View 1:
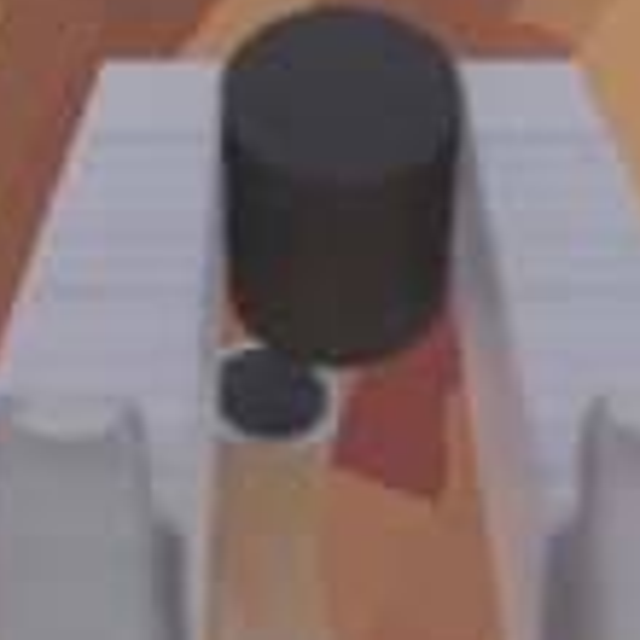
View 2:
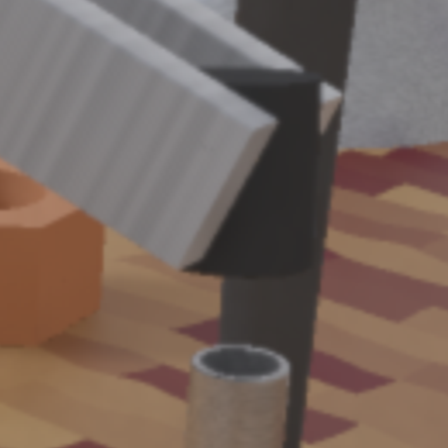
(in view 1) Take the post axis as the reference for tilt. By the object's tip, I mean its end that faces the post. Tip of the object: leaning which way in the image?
Right
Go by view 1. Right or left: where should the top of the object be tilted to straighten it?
right
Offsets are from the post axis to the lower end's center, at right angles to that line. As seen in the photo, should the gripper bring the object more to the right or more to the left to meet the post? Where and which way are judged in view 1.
It should bring it more to the left.
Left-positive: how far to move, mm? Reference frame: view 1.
3.2 mm
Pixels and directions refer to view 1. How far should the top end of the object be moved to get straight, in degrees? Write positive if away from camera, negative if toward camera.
+6°
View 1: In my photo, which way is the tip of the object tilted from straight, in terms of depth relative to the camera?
Away from the camera
